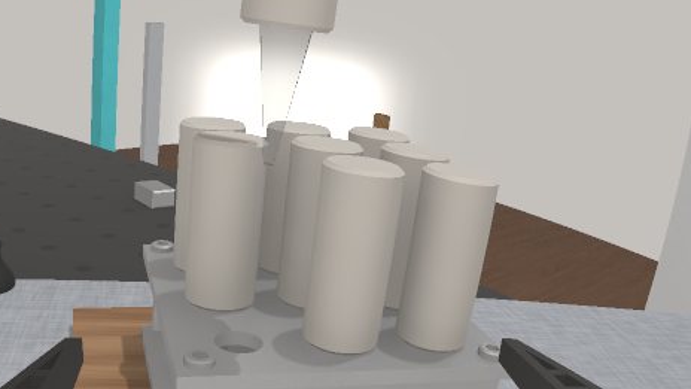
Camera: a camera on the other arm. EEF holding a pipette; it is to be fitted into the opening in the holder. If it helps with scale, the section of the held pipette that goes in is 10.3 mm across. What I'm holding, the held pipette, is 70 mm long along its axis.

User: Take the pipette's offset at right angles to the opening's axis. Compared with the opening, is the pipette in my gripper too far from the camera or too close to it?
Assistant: It's too close to the camera.

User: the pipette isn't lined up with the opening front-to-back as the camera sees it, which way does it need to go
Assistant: back, away from the camera

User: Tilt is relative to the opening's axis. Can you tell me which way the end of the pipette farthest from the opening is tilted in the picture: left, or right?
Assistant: Right

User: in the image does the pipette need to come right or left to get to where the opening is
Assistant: left

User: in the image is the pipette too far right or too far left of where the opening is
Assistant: too far right

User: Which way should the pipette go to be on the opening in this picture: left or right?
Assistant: left
